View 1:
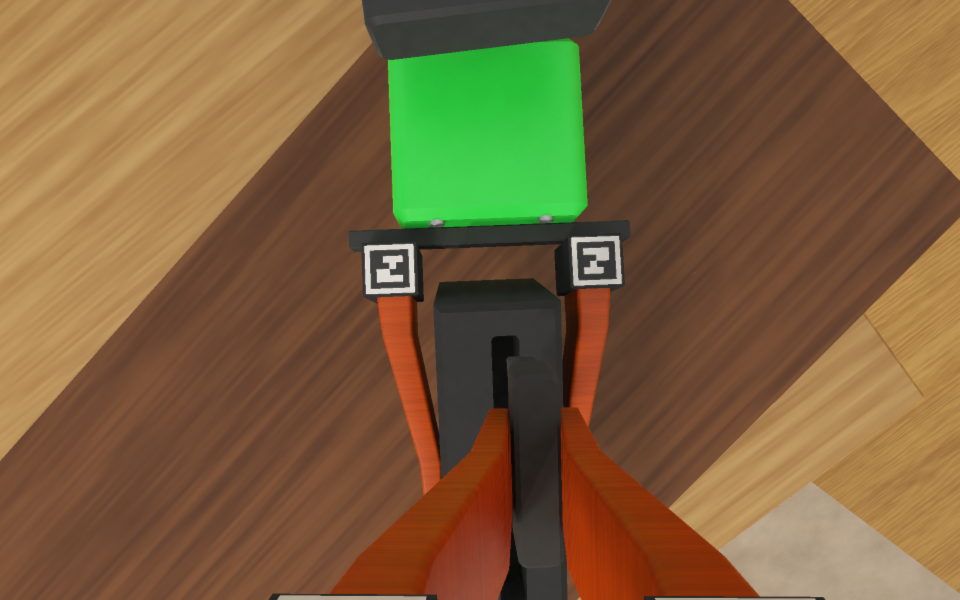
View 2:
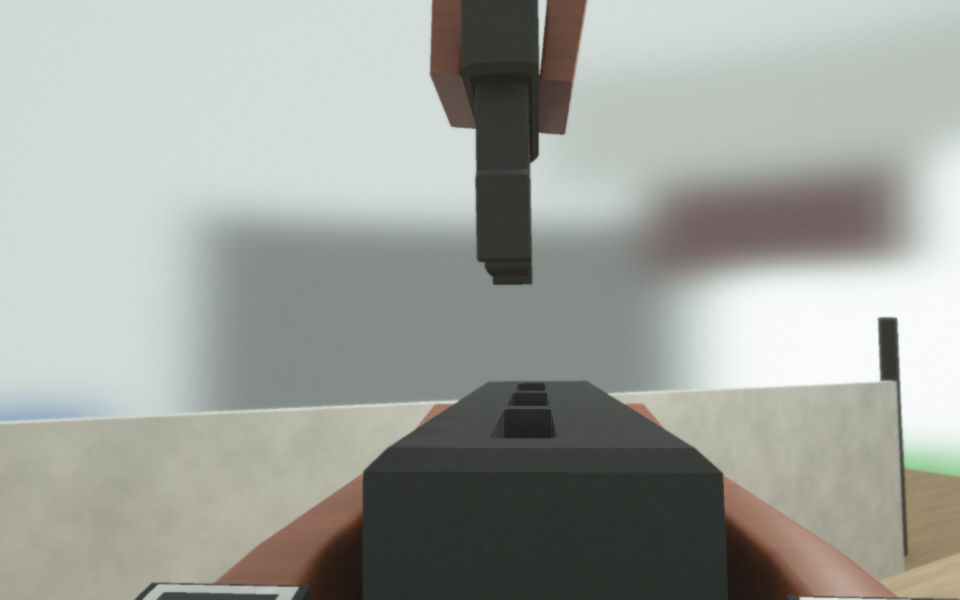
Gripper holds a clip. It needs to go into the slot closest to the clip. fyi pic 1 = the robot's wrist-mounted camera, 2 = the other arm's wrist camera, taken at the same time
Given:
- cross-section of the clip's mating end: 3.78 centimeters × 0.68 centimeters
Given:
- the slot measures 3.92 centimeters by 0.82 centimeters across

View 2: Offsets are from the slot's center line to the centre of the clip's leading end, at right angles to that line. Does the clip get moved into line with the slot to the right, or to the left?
right

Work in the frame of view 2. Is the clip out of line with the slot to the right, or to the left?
left

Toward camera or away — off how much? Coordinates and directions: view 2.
1 mm toward the camera.

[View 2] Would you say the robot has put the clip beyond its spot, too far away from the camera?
No

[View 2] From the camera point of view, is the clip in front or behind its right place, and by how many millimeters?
In front, 1 mm
